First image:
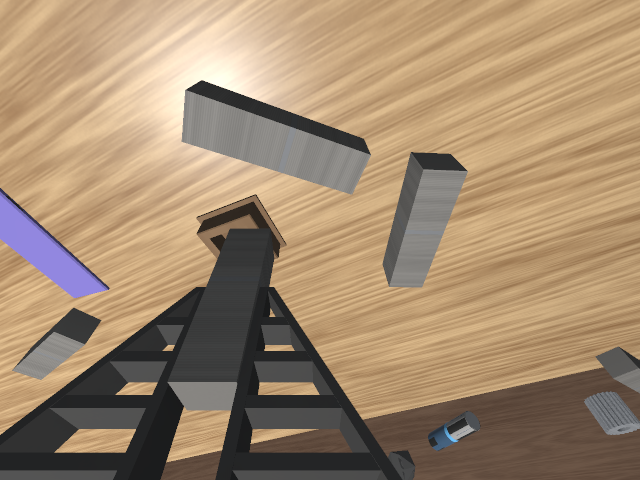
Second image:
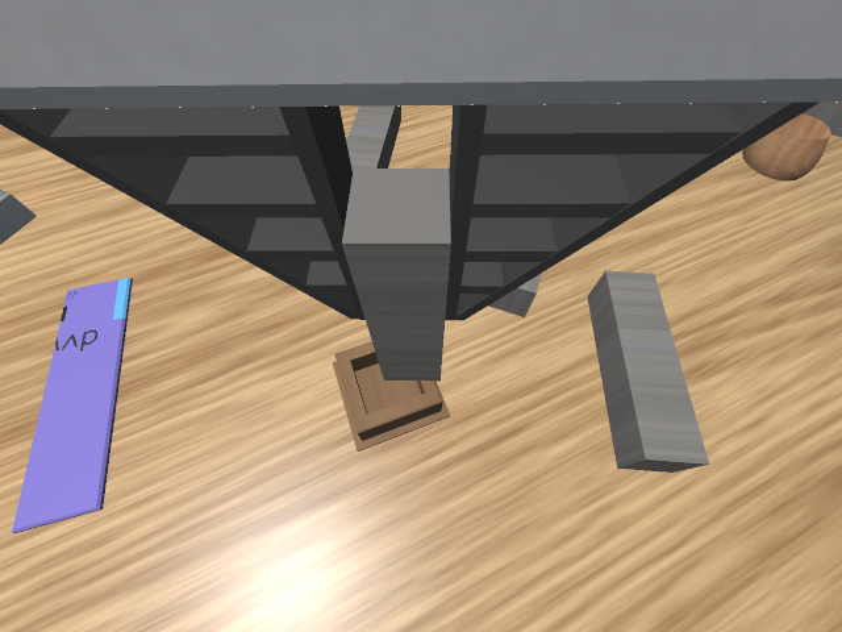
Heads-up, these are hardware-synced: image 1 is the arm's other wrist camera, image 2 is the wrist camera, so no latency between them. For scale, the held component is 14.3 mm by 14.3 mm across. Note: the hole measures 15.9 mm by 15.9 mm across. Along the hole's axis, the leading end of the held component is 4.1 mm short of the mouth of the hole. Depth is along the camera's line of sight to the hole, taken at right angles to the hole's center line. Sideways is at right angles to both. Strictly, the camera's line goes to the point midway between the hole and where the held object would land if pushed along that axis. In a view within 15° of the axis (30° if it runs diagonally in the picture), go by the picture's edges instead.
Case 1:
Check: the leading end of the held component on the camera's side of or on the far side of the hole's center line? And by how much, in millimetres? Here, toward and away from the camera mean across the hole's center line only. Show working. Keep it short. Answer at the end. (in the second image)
The second image: leading end at (413, 354), hole at (386, 376)
The first image: leading end at (253, 243), hole at (238, 247)
Let g be the gap along the axis, d the offset away from the second image's camera, and s the offset to the right in the second image
s ≈ 7.5 mm
In the second image it looks 4.1 mm out along the axis: 0.36 g + 0.93 d - 0.1 s = 4.1
In the first image it looks -2.5 mm out along the axis: 0.66 g - 0.64 d - 0.38 s = -2.5
Solving: g = 4.1 mm, d = 3.6 mm
Final answer: 3.6 mm to the far side

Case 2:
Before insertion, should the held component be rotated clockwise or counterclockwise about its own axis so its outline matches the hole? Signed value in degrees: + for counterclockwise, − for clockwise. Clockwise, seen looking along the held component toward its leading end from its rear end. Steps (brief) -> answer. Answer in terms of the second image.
Across its leading end, its midline runs from (385, 354) to (440, 354)
Matched to the hole, that would run from (387, 363) to (438, 345)
So it's rolled about 22° clockwise
Final answer: 22

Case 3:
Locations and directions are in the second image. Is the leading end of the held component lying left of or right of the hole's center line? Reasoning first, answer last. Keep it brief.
Leading end at (413, 354), hole at (386, 376)
Gap along the axis ≈ 4.1 mm
Pushed straight in, it lands at (413, 360)
Its miss has a component of 27.9 px right
Scale that way ≈ 3.72 px/mm
Offset = 27.9 / 3.72 = 7.5 mm
Final answer: Right

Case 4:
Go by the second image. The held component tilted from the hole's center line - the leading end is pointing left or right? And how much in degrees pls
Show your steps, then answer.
Leading end at (413, 354)
50 mm back along its center line: (400, 221)
If it were straight, that would be at (408, 219)
The difference has a component of 8.4 px left
At about 6.72 px/mm, that's 8.4 / 6.72 = 1.2 mm
Its rear end leans asin(1.2 / 50) = 1° that way, so its leading end points right
Final answer: 1° right
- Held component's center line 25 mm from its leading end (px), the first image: (238, 296)
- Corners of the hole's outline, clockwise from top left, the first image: (209, 238), (246, 225), (266, 255), (232, 266)
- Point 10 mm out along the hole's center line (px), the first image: (233, 264)
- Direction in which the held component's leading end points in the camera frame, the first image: [0.00, -0.62, 0.79]
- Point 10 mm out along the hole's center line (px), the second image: (383, 362)
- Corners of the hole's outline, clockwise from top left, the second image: (350, 360), (405, 341), (425, 393), (366, 414)
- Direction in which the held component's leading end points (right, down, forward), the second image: [0.02, 0.49, 0.87]
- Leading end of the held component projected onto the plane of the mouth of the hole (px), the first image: (254, 237)

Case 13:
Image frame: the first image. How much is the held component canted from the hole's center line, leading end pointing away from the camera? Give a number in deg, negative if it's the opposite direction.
-1

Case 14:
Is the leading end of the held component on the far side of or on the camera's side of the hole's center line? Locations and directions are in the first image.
Camera's side

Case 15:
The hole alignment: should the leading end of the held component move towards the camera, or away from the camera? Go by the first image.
Away
